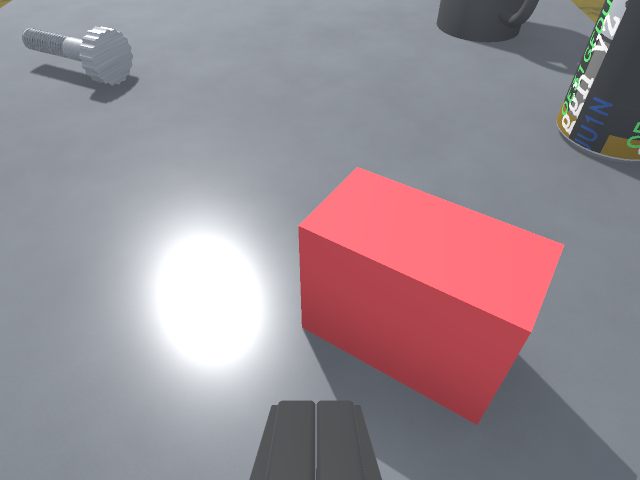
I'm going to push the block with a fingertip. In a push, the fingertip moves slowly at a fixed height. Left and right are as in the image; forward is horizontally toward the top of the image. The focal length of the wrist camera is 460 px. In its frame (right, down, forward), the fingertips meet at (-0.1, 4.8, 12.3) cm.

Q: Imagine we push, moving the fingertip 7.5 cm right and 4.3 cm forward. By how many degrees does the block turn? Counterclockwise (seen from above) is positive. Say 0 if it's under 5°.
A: 38
